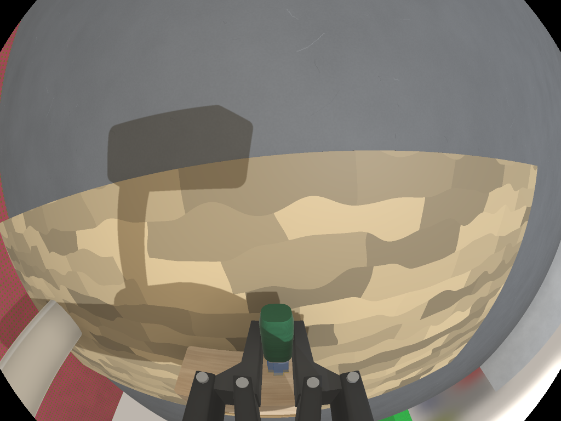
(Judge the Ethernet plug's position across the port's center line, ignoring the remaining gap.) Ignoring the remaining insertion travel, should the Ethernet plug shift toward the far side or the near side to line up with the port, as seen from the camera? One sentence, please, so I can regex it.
It should shift toward the far side.
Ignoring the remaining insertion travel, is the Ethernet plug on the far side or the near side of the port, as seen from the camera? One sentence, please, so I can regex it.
It is on the near side.
